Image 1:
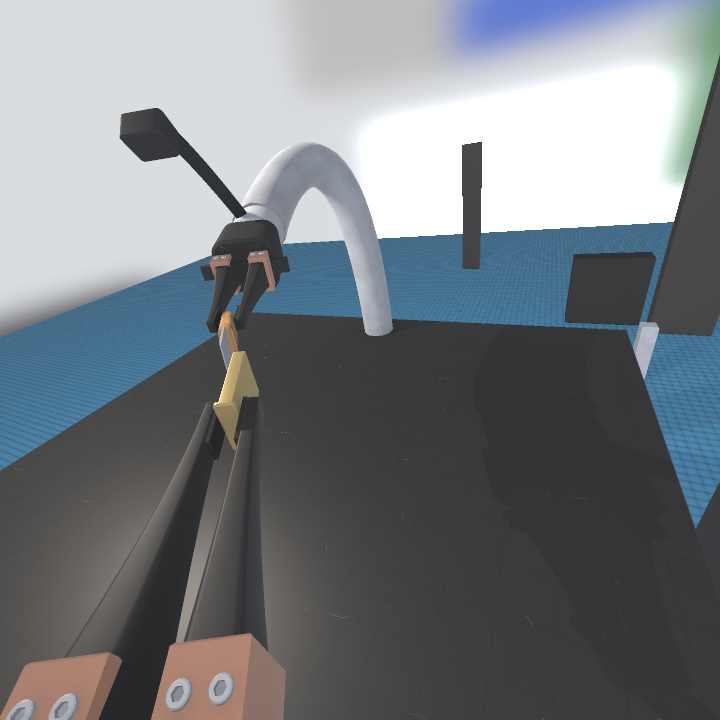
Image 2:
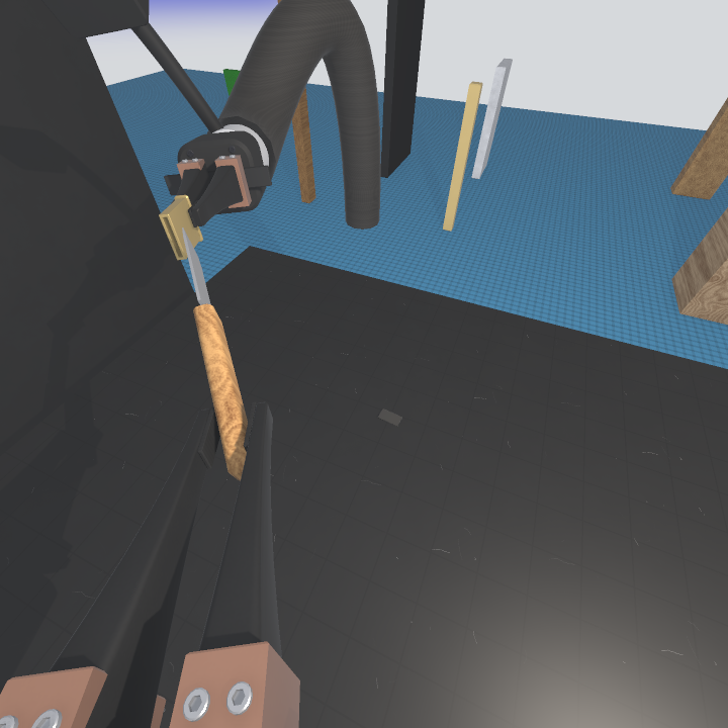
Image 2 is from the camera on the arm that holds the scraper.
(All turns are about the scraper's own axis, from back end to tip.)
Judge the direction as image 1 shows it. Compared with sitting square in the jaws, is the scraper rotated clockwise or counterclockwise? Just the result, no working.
Counterclockwise

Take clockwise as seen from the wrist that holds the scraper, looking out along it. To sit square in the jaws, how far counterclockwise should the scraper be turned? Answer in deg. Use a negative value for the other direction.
3

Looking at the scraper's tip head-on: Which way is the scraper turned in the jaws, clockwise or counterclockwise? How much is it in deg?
Counterclockwise, 3°

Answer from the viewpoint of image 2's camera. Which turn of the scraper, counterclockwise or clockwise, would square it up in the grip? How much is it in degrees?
Counterclockwise, 3°

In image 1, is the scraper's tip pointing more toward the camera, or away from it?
Toward
